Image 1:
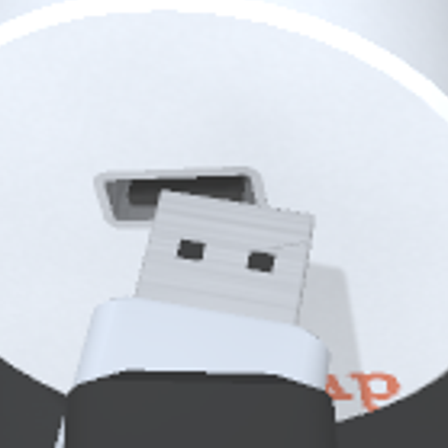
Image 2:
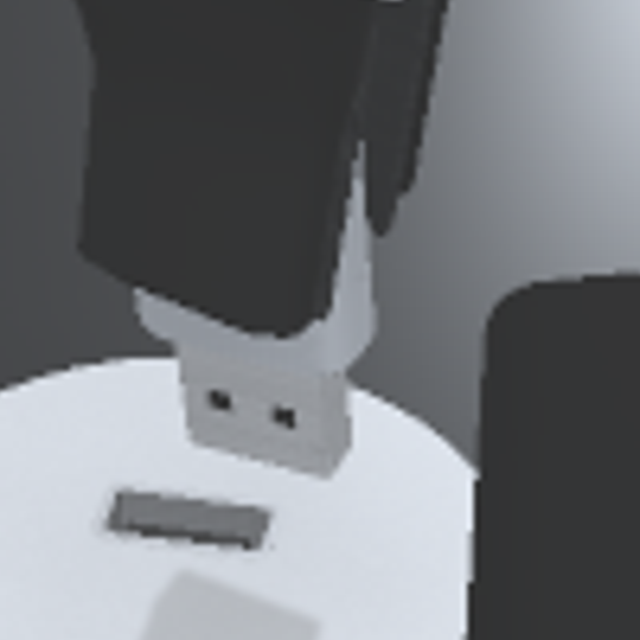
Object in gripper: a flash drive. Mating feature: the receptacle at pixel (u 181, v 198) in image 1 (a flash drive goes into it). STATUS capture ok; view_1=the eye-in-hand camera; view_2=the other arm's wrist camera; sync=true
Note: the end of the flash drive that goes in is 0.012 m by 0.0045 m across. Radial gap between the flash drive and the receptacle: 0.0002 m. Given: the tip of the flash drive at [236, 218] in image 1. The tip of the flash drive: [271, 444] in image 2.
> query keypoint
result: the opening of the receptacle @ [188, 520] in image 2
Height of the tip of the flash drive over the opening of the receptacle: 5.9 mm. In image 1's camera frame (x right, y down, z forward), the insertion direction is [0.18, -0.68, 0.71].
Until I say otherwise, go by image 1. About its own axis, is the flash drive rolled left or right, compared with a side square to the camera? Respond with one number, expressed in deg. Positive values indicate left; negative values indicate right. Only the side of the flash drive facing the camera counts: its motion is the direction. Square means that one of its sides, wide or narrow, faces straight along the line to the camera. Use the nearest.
4
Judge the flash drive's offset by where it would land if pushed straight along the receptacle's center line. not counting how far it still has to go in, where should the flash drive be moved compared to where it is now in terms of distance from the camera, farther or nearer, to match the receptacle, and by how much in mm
farther, 4.9 mm
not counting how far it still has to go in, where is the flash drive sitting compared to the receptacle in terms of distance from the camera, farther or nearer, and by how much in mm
nearer, 4.9 mm
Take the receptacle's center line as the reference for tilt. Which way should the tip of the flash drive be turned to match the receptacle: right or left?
Left
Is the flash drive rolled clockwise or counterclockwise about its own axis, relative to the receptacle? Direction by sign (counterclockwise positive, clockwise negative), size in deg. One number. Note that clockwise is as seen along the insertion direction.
-13
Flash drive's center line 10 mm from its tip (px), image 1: [214, 319]
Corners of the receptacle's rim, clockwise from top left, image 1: [102, 180], [250, 174], [259, 216], [115, 221]
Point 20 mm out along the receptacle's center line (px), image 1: [143, 386]
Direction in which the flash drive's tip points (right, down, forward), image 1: [0.22, -0.72, 0.66]
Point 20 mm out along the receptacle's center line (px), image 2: [178, 317]
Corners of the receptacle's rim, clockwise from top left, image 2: [118, 489], [274, 509], [260, 551], [102, 531]
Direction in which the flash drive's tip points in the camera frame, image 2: [0.03, 0.74, 0.67]
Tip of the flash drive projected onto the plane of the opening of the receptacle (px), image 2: [272, 501]
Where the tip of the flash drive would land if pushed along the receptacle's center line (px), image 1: [244, 166]
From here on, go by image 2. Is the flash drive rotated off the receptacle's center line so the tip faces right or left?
Right
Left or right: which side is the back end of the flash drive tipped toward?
Left
